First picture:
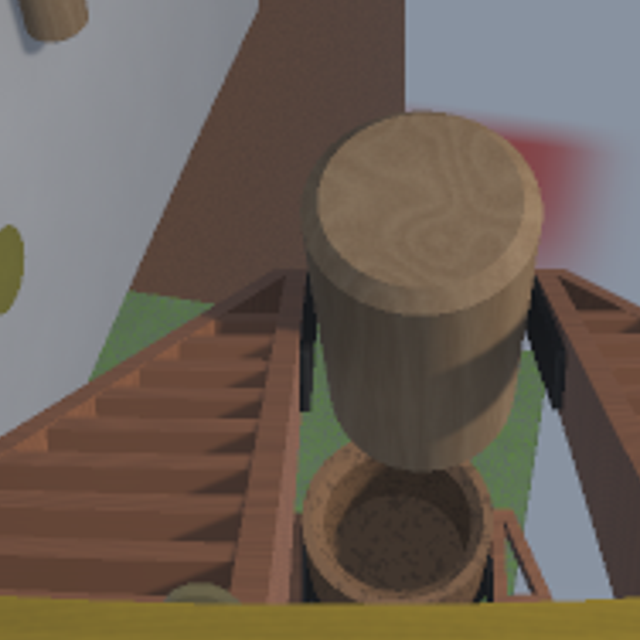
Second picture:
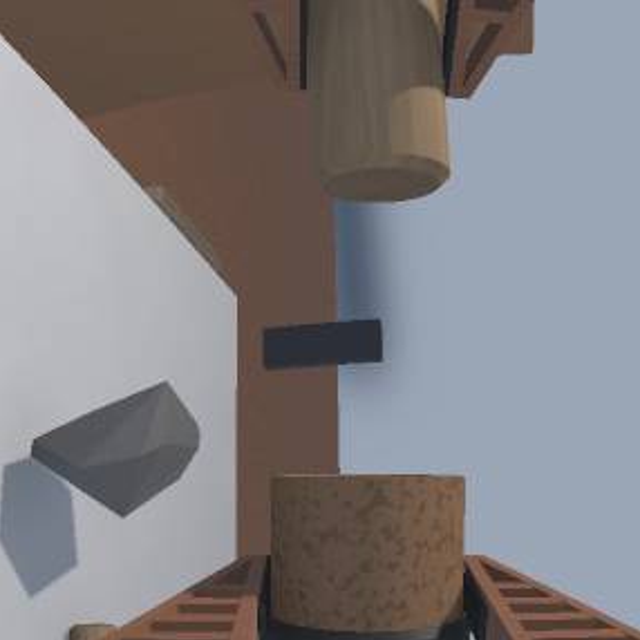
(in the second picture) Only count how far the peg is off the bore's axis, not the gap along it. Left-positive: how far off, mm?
-3 mm

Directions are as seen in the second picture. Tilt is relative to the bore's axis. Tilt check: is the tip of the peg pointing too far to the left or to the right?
right

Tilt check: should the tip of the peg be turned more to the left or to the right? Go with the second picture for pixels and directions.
left

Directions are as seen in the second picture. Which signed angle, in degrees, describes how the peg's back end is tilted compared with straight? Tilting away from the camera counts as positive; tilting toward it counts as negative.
-2°
